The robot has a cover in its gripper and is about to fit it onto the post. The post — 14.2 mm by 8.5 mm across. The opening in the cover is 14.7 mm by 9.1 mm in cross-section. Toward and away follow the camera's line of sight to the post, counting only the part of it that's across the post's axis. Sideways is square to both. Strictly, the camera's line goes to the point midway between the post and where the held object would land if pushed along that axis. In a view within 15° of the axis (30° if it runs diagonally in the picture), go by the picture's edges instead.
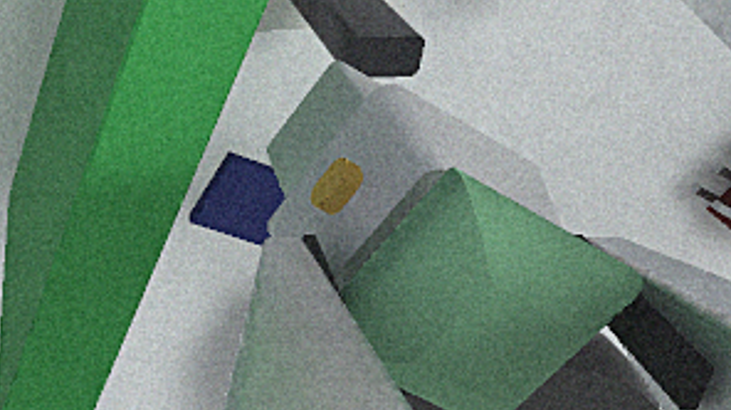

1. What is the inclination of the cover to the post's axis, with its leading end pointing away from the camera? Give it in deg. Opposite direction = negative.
+6
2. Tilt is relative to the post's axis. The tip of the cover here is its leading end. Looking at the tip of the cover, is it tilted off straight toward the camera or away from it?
Away
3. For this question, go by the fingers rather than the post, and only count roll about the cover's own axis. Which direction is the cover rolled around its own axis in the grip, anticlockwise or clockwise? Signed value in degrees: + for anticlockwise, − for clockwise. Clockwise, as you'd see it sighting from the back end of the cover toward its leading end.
-30
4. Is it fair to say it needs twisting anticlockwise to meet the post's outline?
Yes
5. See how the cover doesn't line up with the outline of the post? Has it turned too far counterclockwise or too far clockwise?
clockwise
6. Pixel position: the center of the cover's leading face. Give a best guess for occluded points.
(360, 140)
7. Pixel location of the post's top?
(384, 57)
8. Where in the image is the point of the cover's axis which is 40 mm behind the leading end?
(479, 319)
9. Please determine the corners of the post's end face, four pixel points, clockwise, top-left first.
(351, 37), (426, 35), (417, 76), (344, 78)
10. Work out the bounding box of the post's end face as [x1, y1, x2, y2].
[344, 35, 426, 78]
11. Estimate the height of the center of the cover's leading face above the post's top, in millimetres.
24.7 mm
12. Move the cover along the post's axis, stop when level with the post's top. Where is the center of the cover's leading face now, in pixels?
(310, 66)
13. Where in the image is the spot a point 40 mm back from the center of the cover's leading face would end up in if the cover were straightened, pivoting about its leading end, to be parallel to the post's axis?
(497, 343)
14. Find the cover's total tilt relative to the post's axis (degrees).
6°
